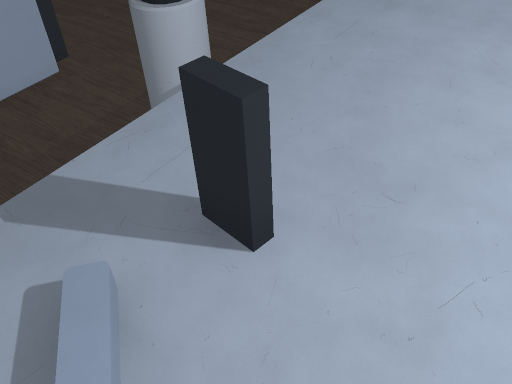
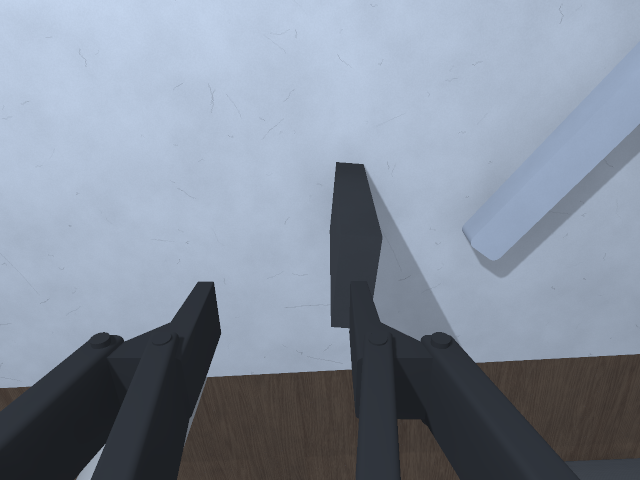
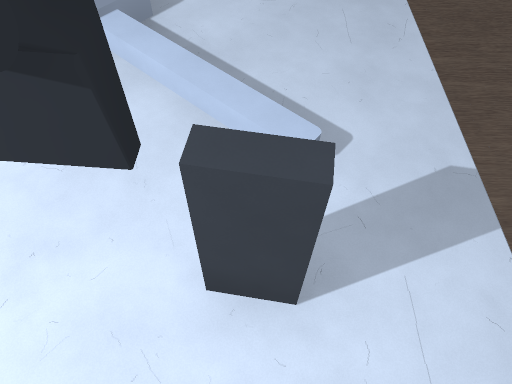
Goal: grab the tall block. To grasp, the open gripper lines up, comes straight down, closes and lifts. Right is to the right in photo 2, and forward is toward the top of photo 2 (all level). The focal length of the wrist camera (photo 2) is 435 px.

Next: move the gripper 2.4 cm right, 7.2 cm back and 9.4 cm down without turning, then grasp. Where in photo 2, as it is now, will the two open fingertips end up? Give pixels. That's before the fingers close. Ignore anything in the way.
(308, 315) and (380, 315)

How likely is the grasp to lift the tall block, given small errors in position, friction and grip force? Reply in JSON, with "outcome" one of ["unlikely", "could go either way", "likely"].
{"outcome": "unlikely"}

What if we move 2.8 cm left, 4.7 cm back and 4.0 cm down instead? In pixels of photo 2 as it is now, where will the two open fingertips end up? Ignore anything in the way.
(185, 341) and (278, 341)

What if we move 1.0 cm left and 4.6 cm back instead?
(203, 412) and (317, 412)

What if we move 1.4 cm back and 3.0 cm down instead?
(238, 293) and (345, 293)

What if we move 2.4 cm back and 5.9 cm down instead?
(251, 276) and (342, 275)
